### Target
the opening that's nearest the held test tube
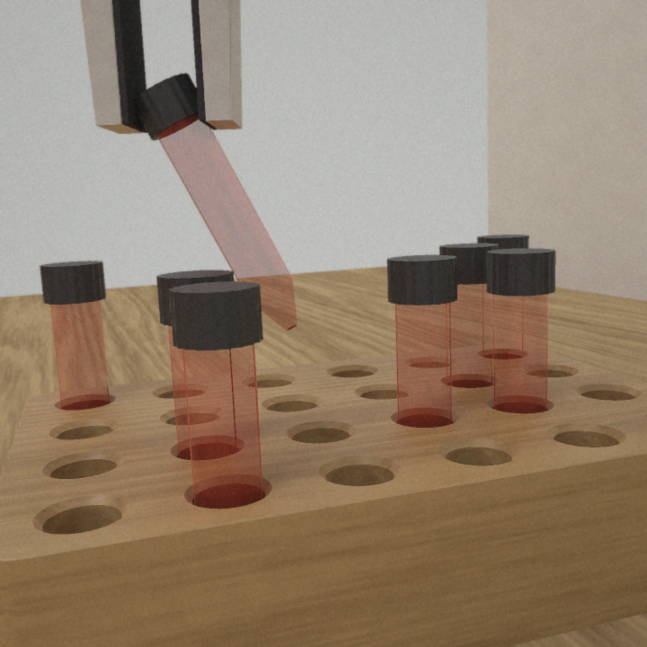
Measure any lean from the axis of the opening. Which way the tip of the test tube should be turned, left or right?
It should be turned to the left.

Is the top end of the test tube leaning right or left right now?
Left

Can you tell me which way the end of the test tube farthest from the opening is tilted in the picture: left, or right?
Left

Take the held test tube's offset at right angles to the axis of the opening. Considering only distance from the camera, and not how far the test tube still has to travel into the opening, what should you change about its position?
Move it closer to the camera

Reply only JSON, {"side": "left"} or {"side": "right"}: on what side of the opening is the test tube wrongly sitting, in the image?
{"side": "right"}

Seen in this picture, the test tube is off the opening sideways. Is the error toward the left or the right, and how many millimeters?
Toward the right, 1 mm

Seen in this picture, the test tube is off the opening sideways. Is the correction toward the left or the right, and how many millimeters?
Toward the left, 1 mm
